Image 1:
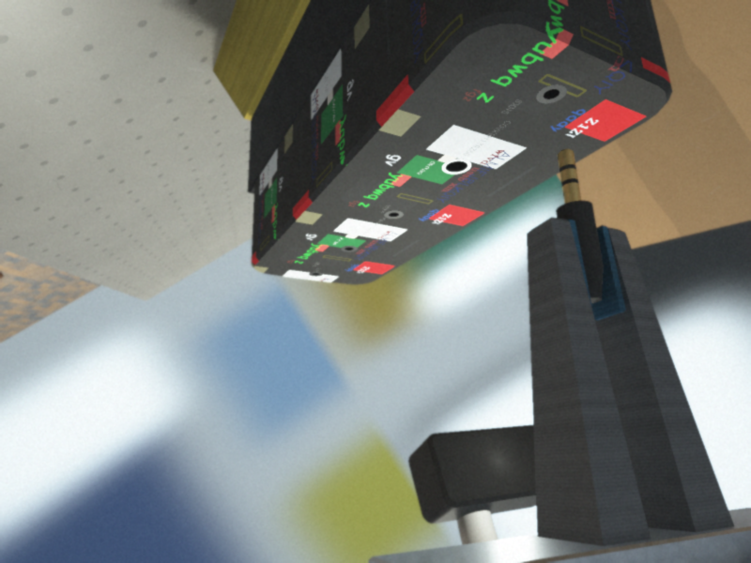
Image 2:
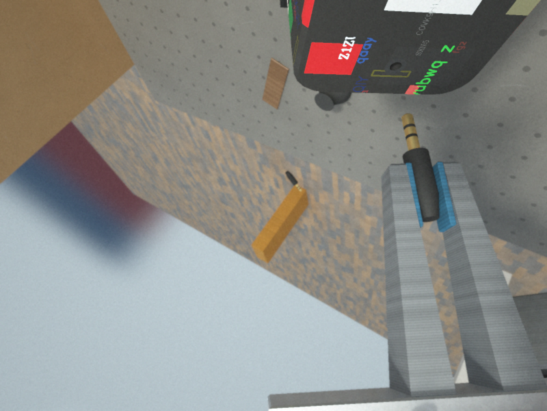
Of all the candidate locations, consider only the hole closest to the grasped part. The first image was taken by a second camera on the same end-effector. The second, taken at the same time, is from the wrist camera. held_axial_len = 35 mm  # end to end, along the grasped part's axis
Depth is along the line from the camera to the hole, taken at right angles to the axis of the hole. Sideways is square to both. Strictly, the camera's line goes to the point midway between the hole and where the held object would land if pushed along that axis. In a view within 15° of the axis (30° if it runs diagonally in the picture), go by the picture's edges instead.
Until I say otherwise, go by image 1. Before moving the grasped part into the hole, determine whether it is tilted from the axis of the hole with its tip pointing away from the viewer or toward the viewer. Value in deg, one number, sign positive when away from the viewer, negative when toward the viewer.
0
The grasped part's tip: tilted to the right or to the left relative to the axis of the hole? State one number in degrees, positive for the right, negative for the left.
0
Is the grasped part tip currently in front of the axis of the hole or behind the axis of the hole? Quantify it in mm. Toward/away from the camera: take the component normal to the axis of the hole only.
3 mm in front
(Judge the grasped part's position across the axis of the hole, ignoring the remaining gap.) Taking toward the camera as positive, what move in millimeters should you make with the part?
-3 mm
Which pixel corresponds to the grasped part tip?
(565, 151)
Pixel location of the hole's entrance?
(551, 94)
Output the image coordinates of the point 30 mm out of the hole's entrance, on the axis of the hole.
(569, 207)
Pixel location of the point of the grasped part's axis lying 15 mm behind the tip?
(574, 212)
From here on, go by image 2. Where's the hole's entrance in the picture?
(395, 66)
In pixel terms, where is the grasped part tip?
(406, 115)
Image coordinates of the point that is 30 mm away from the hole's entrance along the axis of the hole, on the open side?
(413, 145)
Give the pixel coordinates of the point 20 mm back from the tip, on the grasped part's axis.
(419, 171)
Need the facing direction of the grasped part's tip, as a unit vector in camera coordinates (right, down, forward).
[-0.05, -0.92, 0.38]
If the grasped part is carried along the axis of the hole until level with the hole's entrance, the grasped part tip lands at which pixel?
(397, 71)
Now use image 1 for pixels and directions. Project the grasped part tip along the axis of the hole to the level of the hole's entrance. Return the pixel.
(554, 86)
